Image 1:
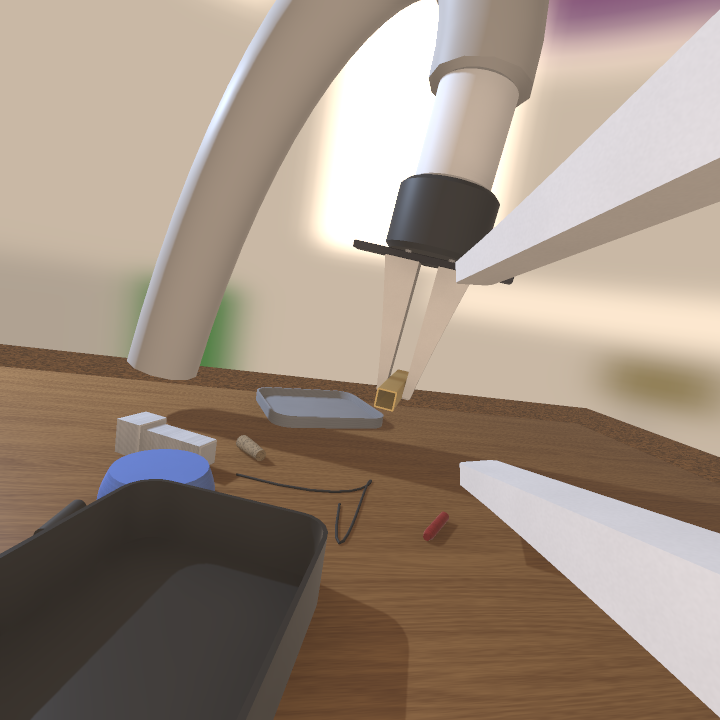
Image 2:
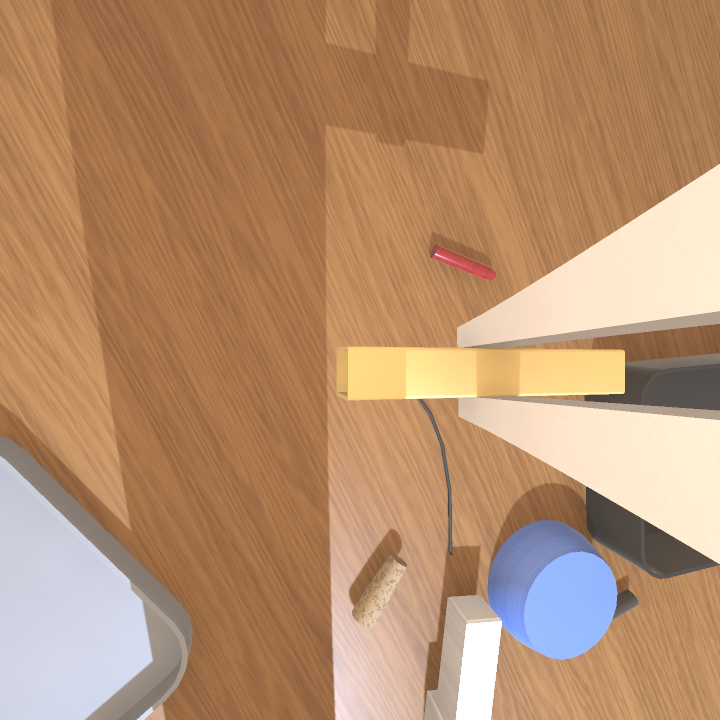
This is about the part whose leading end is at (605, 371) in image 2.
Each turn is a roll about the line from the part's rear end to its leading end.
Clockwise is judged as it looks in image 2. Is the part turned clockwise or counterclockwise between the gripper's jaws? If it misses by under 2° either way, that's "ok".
clockwise
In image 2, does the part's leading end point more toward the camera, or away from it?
away
